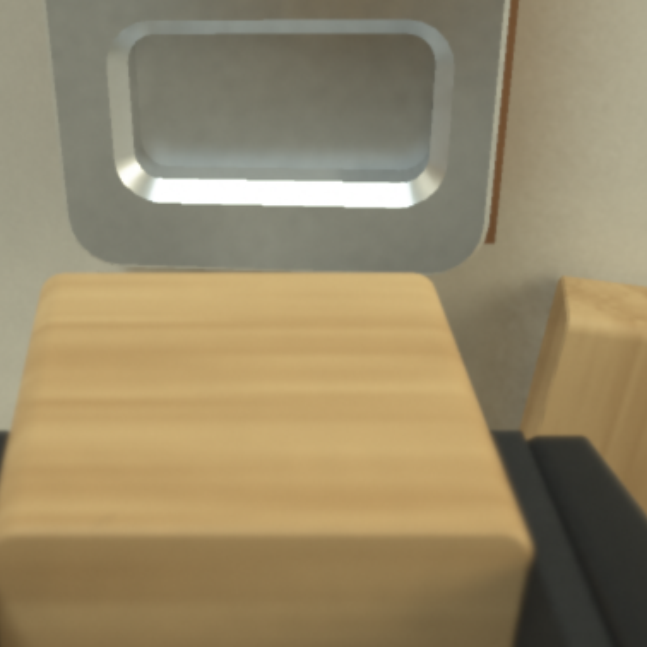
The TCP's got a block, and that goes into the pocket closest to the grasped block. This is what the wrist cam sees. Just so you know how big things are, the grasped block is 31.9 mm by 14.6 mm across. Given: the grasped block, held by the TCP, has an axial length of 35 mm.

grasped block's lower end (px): [236, 351]
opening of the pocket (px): [276, 116]
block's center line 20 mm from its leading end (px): [245, 488]
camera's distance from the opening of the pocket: 14.8 cm
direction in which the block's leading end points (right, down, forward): [0.00, -0.56, 0.83]
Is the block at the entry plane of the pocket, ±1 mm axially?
no
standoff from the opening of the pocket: 48 mm
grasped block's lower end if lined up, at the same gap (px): [213, 314]
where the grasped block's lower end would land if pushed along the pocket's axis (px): [292, 145]
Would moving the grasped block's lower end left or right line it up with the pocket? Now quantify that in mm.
3 mm left
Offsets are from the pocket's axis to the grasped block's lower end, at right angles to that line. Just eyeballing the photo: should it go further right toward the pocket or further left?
It should go further left.
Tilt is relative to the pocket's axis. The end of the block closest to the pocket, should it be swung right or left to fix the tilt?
It should be swung right.
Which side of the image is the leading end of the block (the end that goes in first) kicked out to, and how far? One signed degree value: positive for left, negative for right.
9°
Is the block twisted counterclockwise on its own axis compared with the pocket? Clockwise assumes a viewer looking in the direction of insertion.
no
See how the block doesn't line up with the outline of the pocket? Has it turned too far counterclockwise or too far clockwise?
clockwise
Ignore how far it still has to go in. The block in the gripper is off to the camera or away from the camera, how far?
Away from the camera, 3 mm.
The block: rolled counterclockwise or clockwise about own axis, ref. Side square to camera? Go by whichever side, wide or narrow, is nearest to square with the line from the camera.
clockwise
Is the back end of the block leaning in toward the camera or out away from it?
toward
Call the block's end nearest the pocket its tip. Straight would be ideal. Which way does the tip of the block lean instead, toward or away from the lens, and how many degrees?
Away from the lens, 4°
